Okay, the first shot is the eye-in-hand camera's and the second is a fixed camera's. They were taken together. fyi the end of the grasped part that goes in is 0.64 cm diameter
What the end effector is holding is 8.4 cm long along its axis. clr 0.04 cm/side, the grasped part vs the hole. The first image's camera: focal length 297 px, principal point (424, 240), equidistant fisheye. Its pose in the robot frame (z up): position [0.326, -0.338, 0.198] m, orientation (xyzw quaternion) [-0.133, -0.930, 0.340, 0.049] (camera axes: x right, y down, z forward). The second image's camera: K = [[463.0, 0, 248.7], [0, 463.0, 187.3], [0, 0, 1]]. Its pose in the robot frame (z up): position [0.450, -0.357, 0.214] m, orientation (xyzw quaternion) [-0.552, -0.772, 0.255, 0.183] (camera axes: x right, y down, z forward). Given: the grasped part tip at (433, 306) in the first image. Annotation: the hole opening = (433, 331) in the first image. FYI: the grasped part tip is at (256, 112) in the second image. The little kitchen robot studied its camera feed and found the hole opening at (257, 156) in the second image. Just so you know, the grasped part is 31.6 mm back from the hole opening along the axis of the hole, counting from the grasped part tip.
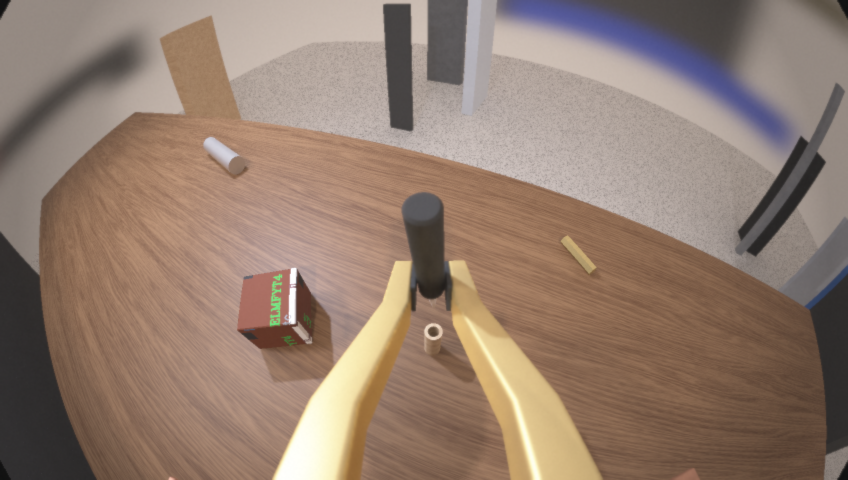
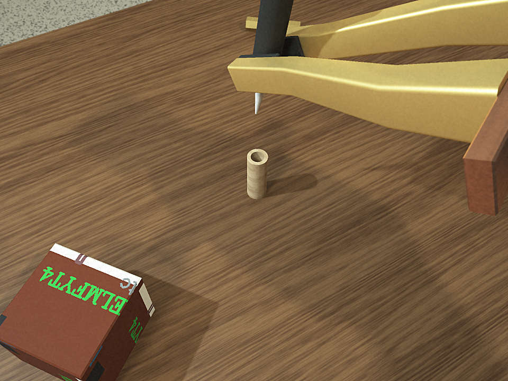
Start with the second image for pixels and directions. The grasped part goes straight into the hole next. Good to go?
No. Tilt the grasped part's back end 6 degrees left and 8 degrees away from the camera, pivoting on its tip. Shift the grasped part 1.0 mm right. Then slide it straight in.
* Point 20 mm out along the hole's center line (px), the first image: (434, 317)
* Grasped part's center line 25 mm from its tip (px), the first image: (431, 289)
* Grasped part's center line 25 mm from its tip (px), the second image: (263, 76)
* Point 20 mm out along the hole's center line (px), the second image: (258, 129)
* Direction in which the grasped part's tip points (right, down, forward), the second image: [-0.10, 0.47, 0.88]
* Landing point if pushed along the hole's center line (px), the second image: (255, 157)
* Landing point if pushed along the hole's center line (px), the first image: (432, 330)
